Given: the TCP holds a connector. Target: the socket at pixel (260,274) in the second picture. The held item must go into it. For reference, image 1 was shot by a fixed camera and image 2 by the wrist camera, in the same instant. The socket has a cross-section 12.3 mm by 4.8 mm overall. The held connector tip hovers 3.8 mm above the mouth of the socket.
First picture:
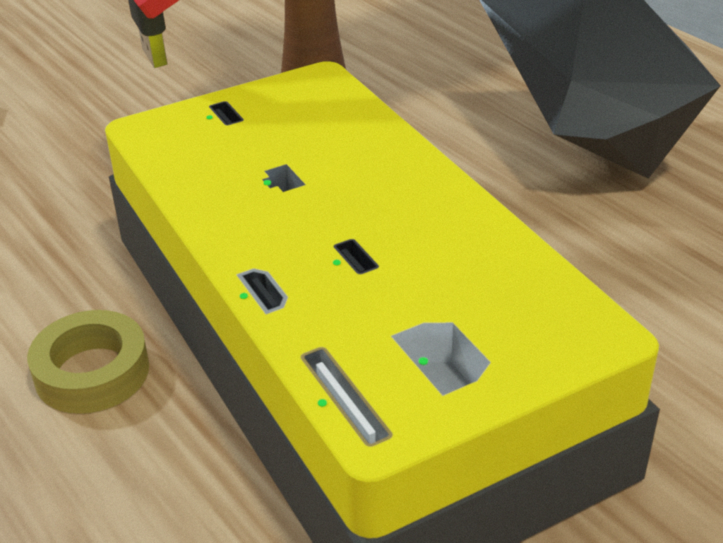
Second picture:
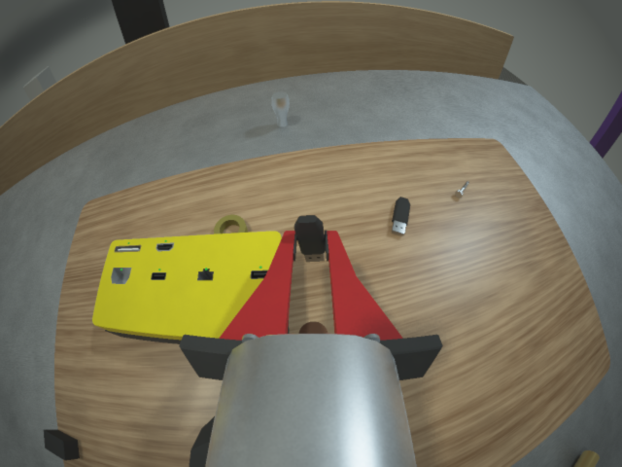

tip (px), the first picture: (155, 57)
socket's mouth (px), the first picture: (226, 113)
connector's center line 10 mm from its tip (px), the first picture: (149, 29)
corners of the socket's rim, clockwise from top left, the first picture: (210, 106), (225, 101), (242, 120), (227, 124)
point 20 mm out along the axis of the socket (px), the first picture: (218, 50)
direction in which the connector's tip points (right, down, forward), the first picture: [0.02, 0.70, 0.71]
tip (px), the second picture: (315, 258)
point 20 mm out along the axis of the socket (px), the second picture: (254, 261)
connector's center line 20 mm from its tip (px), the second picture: (311, 242)
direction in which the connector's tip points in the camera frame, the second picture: [0.11, 0.56, 0.82]
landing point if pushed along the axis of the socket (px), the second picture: (315, 261)
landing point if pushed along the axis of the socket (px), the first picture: (156, 68)

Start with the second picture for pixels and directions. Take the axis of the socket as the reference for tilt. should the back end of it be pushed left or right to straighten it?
right

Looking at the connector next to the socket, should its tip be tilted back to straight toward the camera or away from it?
Its tip should be tilted back away from the camera.

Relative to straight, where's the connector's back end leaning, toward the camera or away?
It's leaning away from the camera.

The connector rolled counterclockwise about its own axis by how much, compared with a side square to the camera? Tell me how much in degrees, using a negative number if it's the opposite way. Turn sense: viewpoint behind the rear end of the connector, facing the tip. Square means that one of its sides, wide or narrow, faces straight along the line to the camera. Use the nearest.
-9.8

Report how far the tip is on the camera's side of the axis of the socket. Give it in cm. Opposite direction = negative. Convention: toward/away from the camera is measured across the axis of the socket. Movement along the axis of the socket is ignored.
-0.1
